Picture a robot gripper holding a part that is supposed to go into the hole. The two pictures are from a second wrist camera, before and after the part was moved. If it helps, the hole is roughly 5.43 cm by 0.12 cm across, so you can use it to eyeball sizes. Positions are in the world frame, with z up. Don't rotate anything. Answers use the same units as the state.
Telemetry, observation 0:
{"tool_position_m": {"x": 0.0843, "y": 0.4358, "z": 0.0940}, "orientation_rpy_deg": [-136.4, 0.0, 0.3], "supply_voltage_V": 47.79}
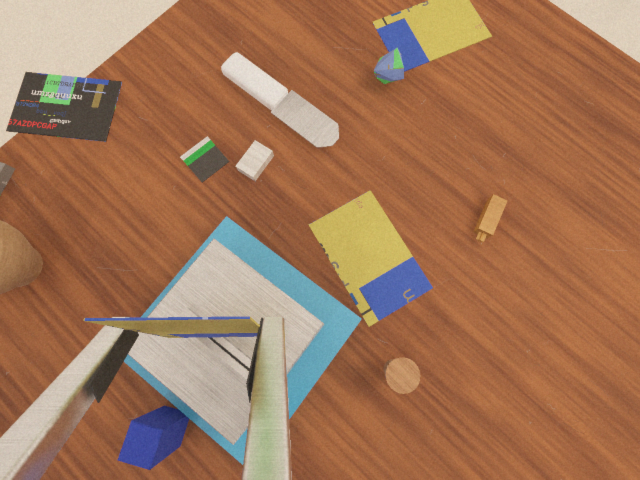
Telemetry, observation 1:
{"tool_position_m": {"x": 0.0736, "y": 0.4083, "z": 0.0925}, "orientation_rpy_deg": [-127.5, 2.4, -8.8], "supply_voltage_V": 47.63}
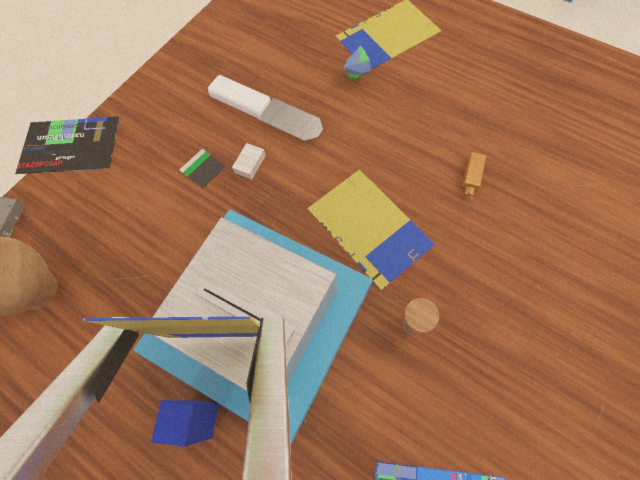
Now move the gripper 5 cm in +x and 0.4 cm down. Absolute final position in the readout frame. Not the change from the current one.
{"x": 0.1236, "y": 0.4083, "z": 0.0885}
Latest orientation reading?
[-127.5, 2.4, -8.8]
